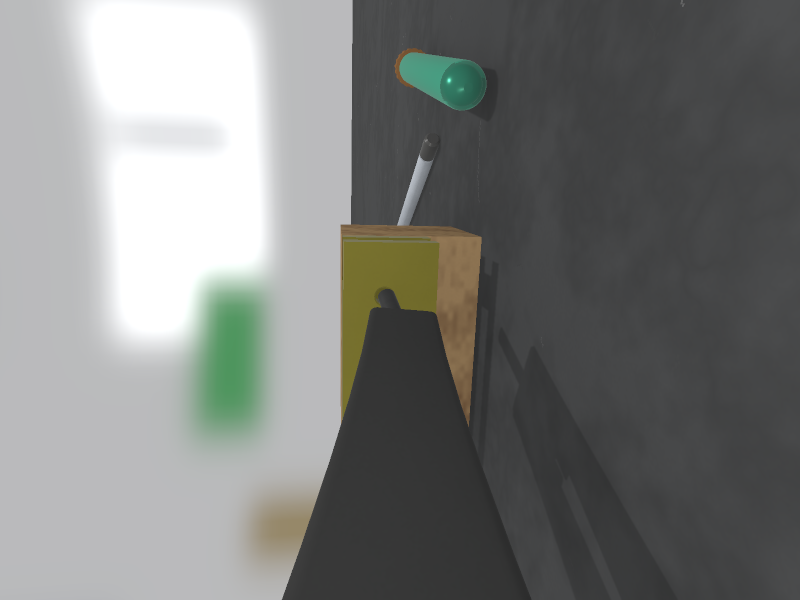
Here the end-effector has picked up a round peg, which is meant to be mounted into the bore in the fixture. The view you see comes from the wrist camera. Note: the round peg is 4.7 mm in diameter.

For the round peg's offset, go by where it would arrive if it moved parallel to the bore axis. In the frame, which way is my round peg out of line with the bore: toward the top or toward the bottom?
top

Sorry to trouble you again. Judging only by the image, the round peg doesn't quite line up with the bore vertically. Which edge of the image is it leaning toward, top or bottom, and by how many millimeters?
Top, 1.7 mm

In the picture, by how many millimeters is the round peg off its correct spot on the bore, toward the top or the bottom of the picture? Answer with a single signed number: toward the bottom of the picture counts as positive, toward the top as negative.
-1.7 mm

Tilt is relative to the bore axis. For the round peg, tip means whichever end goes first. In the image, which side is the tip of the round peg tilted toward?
Left

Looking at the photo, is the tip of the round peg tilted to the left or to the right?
To the left.

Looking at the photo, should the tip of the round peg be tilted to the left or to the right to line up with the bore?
To the right.

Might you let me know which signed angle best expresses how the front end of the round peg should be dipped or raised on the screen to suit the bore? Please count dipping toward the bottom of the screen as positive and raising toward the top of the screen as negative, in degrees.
+22°
